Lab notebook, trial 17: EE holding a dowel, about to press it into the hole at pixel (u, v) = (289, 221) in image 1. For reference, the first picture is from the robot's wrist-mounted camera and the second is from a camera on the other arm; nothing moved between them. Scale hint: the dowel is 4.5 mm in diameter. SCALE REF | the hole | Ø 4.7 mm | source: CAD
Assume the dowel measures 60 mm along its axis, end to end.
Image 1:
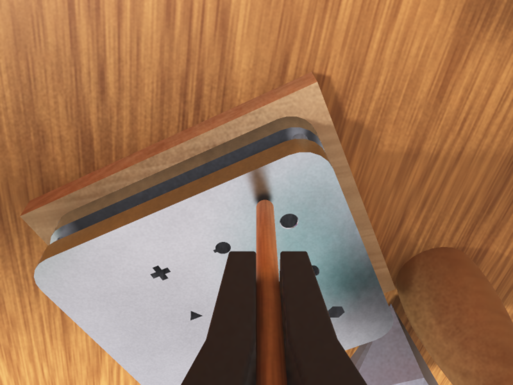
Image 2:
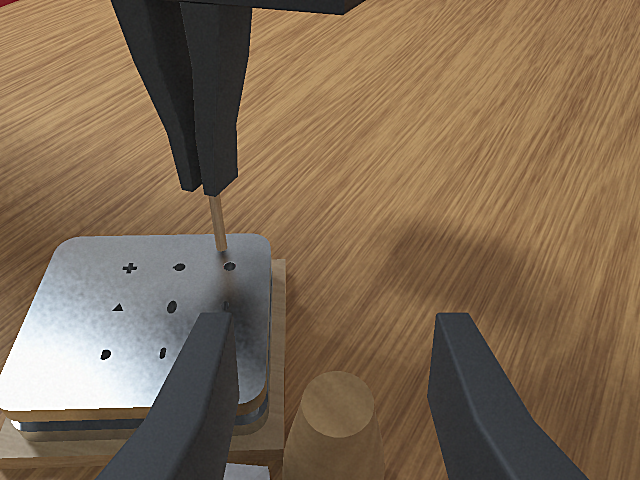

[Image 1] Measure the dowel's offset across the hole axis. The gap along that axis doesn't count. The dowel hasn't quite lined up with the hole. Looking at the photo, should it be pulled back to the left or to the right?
It should be pulled back to the right.

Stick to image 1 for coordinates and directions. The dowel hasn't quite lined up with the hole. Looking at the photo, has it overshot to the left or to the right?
It has overshot to the left.

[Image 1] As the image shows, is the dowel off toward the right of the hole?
No

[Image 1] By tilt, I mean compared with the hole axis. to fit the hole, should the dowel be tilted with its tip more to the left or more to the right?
left

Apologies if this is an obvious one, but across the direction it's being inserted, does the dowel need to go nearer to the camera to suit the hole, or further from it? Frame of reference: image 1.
further

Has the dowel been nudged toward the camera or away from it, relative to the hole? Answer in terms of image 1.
Toward it

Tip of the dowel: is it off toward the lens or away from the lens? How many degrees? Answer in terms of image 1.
Away from the lens, 9°

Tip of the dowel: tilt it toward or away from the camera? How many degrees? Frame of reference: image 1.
Toward, 9°
